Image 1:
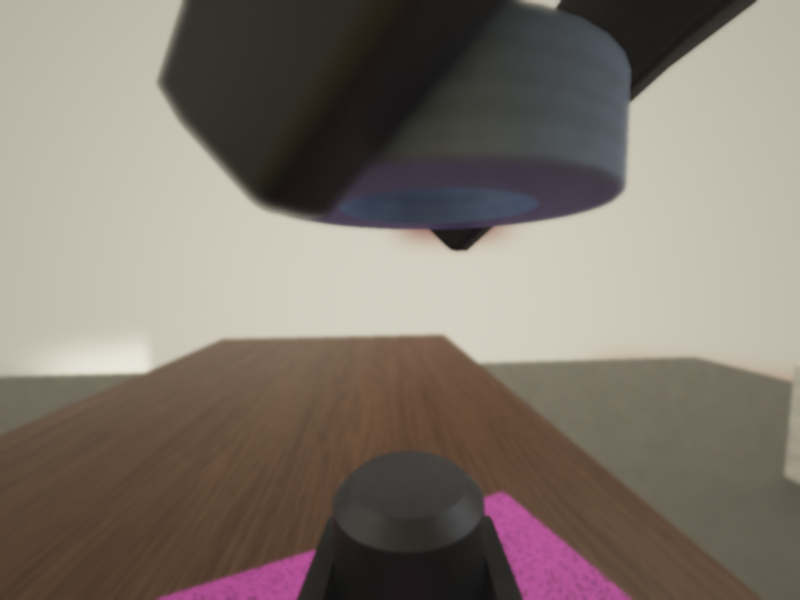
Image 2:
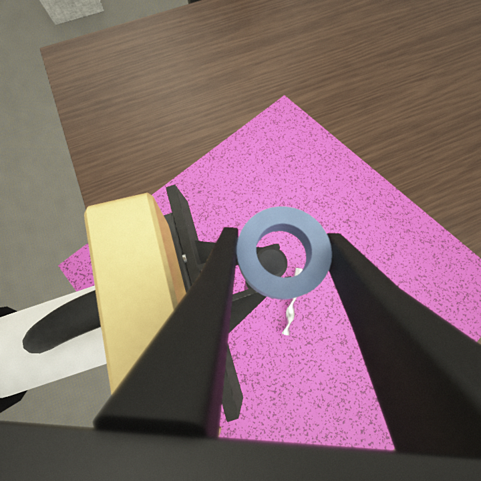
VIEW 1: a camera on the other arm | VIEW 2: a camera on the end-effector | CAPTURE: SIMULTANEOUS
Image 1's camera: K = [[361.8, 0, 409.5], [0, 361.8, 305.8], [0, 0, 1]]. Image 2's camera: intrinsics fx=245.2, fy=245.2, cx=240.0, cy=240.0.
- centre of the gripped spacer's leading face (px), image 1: [436, 210]
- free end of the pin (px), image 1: [408, 479]
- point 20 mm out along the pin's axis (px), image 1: [406, 299]
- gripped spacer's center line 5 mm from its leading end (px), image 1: [436, 158]
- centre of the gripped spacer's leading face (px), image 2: [280, 255]
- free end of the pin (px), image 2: [271, 262]
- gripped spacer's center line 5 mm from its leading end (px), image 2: [282, 252]
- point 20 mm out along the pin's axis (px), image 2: [277, 252]
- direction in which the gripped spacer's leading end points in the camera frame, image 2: [0.00, 0.29, 0.96]
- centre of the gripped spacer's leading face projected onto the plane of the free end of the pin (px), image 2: [271, 268]
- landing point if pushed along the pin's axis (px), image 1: [438, 485]

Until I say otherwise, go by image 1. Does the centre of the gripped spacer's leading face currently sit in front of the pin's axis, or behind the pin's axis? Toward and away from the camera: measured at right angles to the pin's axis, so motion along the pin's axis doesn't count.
in front

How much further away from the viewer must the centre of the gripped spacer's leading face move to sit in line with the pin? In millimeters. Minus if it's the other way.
1.1

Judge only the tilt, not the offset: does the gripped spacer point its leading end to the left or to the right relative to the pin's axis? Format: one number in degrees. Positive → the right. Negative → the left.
0

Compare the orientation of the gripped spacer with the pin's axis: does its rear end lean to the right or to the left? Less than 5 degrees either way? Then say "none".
none
